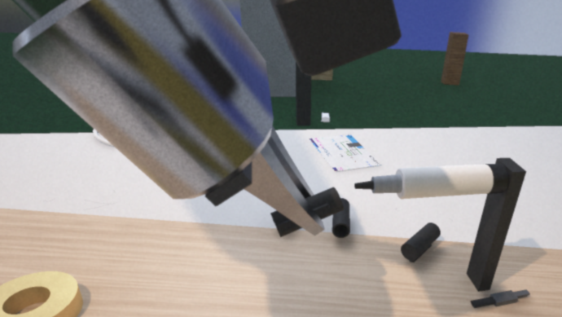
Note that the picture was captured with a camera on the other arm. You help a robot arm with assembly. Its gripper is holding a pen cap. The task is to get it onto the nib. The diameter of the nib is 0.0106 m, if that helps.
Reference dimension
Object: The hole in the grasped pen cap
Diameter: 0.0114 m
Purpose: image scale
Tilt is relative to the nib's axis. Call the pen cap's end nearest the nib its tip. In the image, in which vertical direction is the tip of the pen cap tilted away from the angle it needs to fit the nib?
Up
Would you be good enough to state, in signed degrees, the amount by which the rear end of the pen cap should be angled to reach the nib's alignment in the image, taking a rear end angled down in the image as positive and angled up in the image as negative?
-19.4°
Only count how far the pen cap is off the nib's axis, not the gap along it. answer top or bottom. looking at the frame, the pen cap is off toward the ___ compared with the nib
bottom
